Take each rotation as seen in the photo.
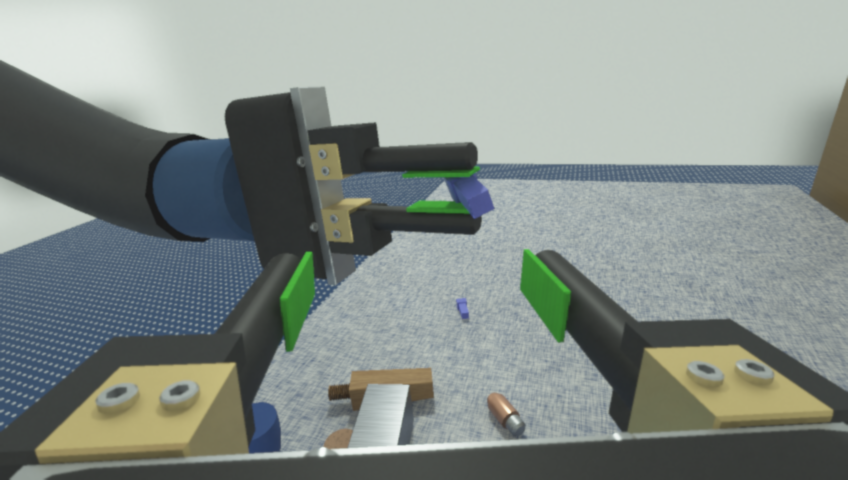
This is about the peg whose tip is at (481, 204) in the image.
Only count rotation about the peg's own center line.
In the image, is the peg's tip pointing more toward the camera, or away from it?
toward
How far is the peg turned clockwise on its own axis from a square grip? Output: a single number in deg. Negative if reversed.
-18
